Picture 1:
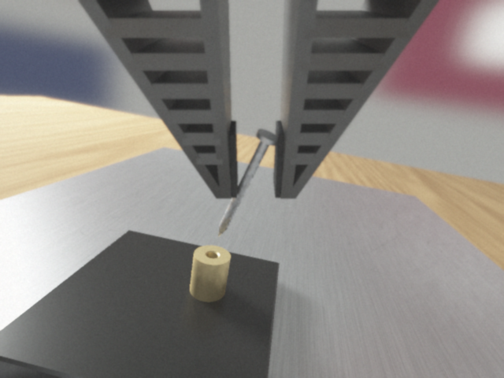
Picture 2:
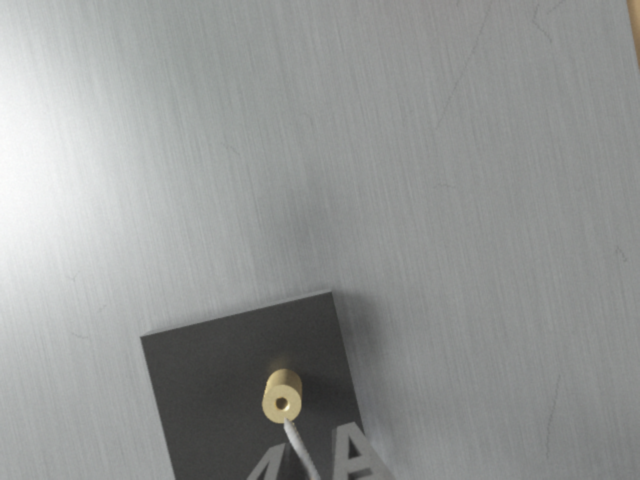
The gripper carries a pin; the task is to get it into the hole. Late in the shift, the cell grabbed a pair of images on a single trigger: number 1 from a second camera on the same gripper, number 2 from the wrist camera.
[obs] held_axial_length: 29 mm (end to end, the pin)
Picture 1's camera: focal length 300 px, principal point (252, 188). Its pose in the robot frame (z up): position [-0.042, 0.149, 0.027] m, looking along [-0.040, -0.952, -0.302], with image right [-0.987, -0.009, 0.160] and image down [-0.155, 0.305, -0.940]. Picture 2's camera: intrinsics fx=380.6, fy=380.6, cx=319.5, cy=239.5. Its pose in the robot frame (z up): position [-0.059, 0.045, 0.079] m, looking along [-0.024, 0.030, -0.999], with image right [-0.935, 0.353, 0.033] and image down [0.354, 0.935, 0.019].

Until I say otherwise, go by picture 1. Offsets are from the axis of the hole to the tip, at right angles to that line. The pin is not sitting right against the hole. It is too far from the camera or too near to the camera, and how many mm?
Too near to the camera, by 1 mm.
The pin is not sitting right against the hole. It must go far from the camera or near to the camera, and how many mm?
Far from the camera, by 1 mm.
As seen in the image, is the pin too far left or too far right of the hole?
Too far right
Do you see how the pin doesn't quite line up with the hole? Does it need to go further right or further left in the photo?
It needs to go further left.
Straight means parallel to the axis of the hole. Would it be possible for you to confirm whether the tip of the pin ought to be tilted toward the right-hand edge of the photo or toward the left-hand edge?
It ought to be tilted toward the right-hand edge.
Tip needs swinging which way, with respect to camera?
Toward the camera.
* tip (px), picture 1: (218, 236)
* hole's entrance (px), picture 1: (212, 254)
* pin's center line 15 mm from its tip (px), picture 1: (241, 189)
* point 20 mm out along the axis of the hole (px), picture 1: (222, 179)
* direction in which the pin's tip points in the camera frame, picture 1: [-0.40, 0.77, 0.49]
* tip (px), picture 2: (285, 417)
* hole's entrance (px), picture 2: (281, 404)
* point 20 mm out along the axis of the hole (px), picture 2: (274, 451)
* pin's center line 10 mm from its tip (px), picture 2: (298, 446)
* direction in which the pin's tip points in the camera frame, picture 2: [-0.35, -0.14, 0.93]
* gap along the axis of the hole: 6 mm
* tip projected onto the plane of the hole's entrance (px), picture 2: (286, 406)
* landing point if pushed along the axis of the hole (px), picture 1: (215, 256)
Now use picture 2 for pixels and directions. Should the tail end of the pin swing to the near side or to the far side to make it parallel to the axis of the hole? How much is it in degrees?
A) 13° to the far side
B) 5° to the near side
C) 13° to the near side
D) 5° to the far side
B
